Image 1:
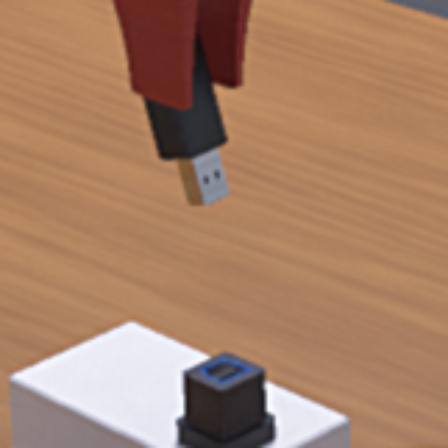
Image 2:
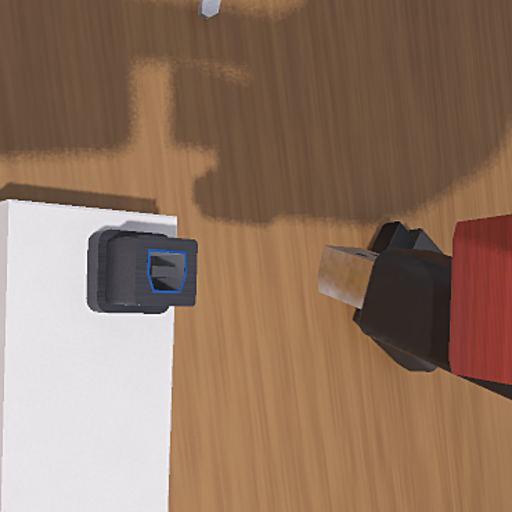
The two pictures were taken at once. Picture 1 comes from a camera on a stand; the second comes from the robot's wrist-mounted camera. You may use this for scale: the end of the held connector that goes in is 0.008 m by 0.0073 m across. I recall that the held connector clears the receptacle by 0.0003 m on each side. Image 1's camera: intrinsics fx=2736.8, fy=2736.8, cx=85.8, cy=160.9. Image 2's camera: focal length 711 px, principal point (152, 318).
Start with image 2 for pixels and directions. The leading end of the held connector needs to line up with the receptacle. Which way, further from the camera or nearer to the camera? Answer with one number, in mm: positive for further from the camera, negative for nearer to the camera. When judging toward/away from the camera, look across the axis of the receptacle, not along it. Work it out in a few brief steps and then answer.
Image 2: tip at (335, 269), receptacle at (167, 271)
Image 1: tip at (207, 201), receptacle at (223, 370)
Let g be the gap along the axis, d the offset away from image 2's camera, and s the offset downward in image 2
s ≈ 0.3 mm
In image 2 it looks 26.3 mm out along the axis: 0.54 g + 0.84 d = 26.3
In image 1 it looks 38.9 mm out along the axis: 0.89 g - 0.34 d + 0.31 s = 38.9
Solving: g = 44.6 mm, d = 2.6 mm
Answer: -2.6

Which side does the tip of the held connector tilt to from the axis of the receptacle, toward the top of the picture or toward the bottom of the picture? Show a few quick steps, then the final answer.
Tip at (335, 269)
10 mm back along its center line: (385, 287)
If it were straight, that would be at (387, 267)
The difference has a component of 19.6 px toward the bottom of the picture
At about 6.95 px/mm, that's 19.6 / 6.95 = 2.8 mm
Its rear end leans asin(2.8 / 10) = 16° that way, so its tip points toward the top of the picture
Answer: up

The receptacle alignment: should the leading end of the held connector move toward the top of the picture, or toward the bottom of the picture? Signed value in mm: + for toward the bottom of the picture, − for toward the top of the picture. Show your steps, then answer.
Tip at (335, 269), receptacle at (167, 271)
Gap along the axis ≈ 44.7 mm
Pushed straight in, it lands at (178, 273)
Its miss has a component of 1.7 px toward the bottom of the picture
Scale that way ≈ 4.81 px/mm
Offset = 1.7 / 4.81 = 0.4 mm
Answer: -0.4

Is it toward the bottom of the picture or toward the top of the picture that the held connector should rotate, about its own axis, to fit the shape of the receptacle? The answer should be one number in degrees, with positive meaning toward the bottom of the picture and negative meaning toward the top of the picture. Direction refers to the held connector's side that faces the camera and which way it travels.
-1

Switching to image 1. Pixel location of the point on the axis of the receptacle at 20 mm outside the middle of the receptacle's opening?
(220, 294)

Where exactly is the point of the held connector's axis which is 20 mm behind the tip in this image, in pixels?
(185, 118)

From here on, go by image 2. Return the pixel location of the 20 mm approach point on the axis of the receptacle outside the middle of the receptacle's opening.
(225, 270)

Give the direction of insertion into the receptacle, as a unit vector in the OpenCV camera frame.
[-0.52, -0.04, 0.85]

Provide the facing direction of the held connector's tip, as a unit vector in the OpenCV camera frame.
[-0.51, -0.32, 0.80]

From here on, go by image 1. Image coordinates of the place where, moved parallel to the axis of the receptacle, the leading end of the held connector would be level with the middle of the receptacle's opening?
(215, 374)
